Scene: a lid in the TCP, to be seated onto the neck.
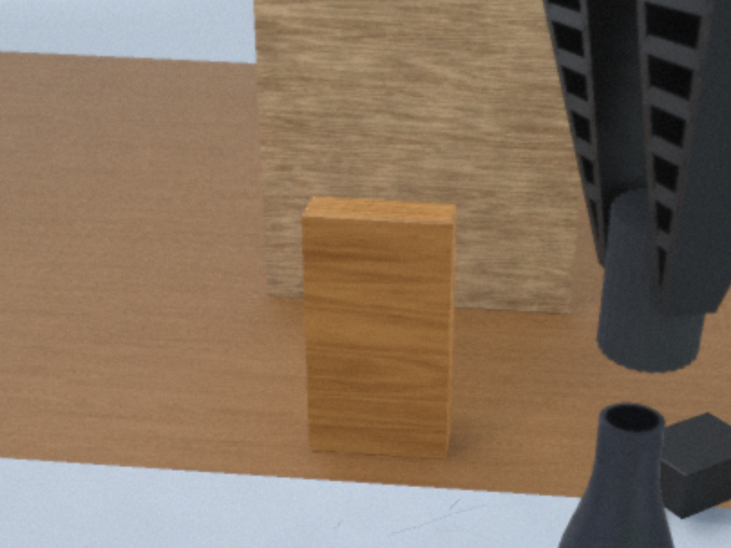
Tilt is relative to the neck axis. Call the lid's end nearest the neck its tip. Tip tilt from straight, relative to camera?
8° away from the camera.
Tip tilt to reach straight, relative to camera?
8° toward the camera.
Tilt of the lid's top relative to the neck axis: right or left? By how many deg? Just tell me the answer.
1° right
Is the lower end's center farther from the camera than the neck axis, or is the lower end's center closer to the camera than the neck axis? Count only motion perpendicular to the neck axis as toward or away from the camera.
farther
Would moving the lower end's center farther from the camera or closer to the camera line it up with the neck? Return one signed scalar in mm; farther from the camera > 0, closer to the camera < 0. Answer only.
-7.1
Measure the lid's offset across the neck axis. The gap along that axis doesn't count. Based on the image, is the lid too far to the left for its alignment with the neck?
No
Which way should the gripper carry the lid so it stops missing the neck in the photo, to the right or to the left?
It should carry it to the left.
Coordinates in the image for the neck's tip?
(632, 418)
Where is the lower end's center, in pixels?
(647, 344)
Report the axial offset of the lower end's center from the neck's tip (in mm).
13.1
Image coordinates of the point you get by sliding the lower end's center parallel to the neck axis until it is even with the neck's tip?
(640, 401)
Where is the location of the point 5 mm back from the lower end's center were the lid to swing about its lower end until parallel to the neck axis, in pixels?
(649, 321)
